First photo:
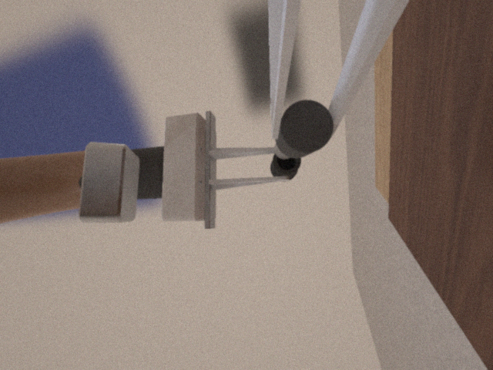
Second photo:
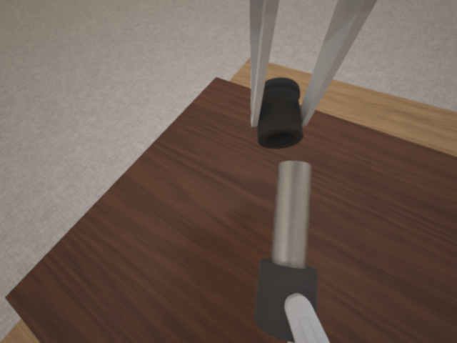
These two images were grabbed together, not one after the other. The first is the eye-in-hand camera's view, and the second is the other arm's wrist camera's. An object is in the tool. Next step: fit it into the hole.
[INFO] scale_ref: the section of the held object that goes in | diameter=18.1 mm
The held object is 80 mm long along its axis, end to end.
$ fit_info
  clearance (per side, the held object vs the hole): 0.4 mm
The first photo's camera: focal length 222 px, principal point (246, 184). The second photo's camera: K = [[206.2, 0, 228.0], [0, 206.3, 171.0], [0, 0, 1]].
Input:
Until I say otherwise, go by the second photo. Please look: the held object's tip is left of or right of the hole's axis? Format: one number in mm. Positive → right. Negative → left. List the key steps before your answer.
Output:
Leading end at (294, 166), hole at (280, 140)
Gap along the axis ≈ 18.2 mm
Pushed straight in, it lands at (291, 137)
Its miss has a component of 11.7 px right
Scale that way ≈ 1.73 px/mm
Offset = 11.7 / 1.73 = 6.8 mm
=> 6.8

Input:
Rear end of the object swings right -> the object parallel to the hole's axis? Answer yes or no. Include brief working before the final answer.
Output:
Leading end at (294, 166)
50 mm back along its center line: (288, 259)
If it were straight, that would be at (305, 261)
The difference has a component of 17.2 px left
At about 2.1 px/mm, that's 17.2 / 2.1 = 8.2 mm
Its rear end leans asin(8.2 / 50) = 9° that way, so its leading end points right
=> Yes
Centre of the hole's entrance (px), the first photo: (286, 160)
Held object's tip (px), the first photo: (284, 148)
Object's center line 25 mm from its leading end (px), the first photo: (289, 143)
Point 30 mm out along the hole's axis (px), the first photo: (290, 151)
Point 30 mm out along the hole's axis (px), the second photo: (284, 187)
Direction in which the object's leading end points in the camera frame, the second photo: [0.15, -0.96, 0.25]
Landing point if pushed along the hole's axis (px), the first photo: (282, 154)

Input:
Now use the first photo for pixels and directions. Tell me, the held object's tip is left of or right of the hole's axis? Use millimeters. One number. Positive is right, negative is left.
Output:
-5.4

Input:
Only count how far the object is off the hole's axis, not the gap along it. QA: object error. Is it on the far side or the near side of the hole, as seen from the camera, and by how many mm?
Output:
Far side, 4.5 mm

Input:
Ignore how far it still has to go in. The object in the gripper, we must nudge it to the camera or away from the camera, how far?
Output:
To the camera, 4.5 mm.

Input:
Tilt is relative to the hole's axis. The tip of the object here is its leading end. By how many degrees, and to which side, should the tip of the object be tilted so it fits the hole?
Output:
6° to the right
